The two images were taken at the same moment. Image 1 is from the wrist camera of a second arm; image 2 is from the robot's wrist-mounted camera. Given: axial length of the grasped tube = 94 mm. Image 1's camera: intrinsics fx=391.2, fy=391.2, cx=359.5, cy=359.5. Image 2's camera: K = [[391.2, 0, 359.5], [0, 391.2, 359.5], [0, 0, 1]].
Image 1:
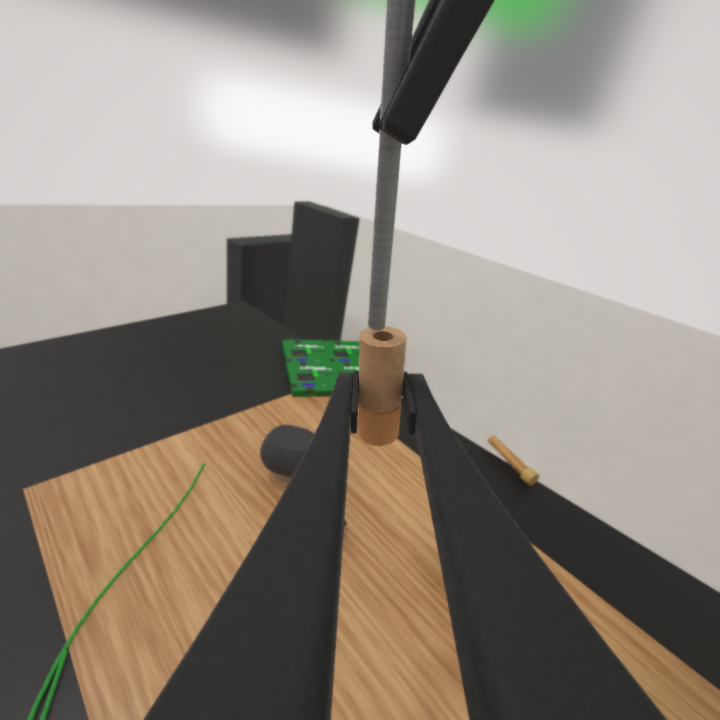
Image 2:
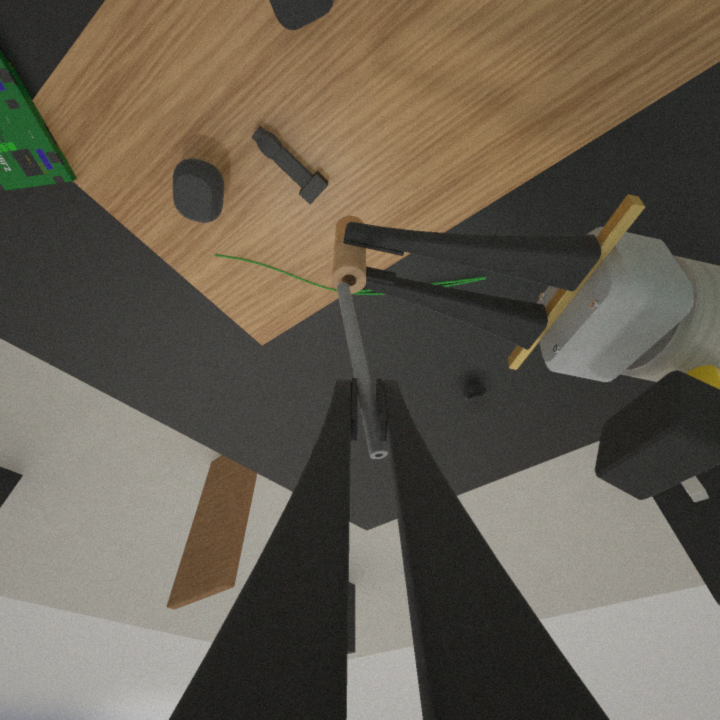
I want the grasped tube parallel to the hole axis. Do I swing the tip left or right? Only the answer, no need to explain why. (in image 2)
Right
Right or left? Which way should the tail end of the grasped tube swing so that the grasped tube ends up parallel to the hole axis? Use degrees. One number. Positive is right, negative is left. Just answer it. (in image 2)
-10
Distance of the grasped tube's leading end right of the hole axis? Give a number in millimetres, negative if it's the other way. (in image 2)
-3
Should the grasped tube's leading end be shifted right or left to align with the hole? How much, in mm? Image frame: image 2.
3 mm right
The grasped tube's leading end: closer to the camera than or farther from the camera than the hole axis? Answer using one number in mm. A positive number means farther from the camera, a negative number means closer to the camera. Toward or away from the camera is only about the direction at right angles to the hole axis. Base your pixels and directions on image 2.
+2
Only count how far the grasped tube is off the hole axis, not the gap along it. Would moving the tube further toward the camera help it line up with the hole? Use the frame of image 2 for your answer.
Yes
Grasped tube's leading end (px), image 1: (376, 325)
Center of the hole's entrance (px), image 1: (383, 336)
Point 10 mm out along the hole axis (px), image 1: (384, 311)
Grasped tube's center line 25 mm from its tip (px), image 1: (381, 263)
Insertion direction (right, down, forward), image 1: [-0.02, 0.86, 0.50]
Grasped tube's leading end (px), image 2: (343, 287)
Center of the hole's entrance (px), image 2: (349, 280)
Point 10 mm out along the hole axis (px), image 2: (348, 293)
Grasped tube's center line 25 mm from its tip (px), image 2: (350, 322)
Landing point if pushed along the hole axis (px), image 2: (343, 283)
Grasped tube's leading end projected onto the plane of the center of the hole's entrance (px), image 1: (376, 332)
